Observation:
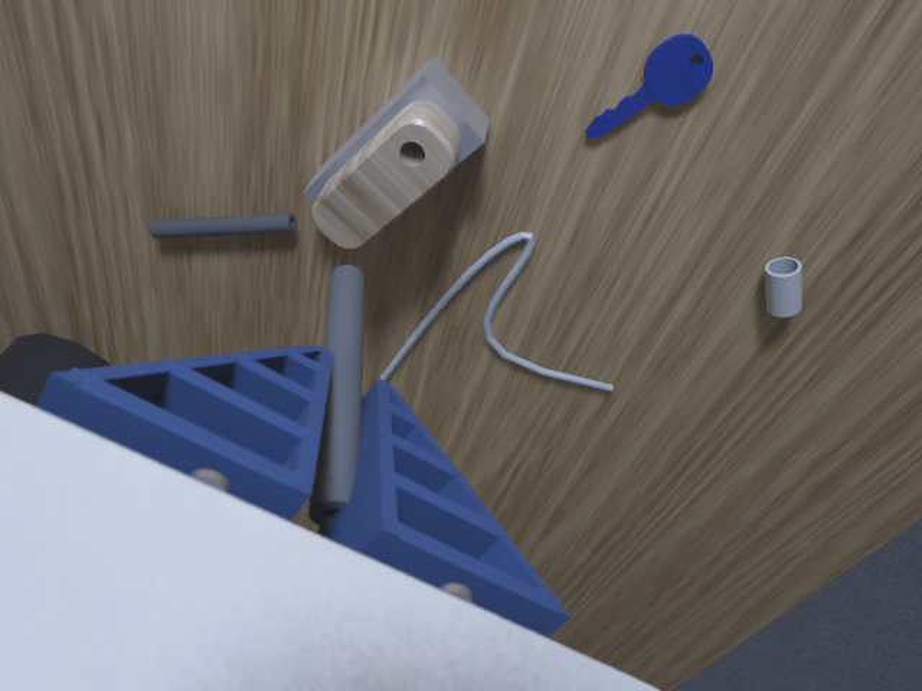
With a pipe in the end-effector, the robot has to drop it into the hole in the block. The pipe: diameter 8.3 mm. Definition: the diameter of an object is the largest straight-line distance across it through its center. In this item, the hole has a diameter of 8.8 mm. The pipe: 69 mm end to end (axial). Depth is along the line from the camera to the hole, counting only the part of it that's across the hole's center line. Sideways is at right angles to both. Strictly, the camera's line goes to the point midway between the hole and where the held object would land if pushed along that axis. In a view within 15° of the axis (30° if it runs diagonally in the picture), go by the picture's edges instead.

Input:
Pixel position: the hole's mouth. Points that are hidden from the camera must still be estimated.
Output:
(412, 154)
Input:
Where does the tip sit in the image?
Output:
(347, 279)
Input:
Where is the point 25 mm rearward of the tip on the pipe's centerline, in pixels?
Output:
(344, 344)
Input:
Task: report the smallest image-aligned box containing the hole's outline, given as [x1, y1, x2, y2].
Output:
[399, 141, 424, 166]
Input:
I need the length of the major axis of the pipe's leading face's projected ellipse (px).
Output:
34
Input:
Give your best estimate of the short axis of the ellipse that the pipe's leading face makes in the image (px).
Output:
27
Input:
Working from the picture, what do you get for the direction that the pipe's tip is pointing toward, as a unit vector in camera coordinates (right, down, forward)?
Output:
[-0.11, -0.65, 0.75]
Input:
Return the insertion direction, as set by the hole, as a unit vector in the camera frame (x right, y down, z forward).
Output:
[0.13, -0.66, 0.74]
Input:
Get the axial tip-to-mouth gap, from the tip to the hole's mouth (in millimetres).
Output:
75.1
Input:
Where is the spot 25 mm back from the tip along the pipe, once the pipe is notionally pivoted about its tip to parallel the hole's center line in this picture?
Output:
(317, 345)
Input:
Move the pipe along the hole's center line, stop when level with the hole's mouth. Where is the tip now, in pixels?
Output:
(406, 149)
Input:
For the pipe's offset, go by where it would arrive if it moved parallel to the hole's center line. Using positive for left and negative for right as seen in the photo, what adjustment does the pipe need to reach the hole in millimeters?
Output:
-2.4 mm
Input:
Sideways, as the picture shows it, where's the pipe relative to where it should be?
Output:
Too far left
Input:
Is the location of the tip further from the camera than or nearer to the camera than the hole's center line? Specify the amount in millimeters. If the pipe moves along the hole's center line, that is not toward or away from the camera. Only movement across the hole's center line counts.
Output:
0.5 mm nearer
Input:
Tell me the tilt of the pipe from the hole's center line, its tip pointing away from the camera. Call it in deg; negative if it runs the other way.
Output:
7
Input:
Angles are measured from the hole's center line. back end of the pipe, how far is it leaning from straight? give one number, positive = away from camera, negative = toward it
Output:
-7°
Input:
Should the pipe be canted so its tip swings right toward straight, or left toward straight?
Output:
Right
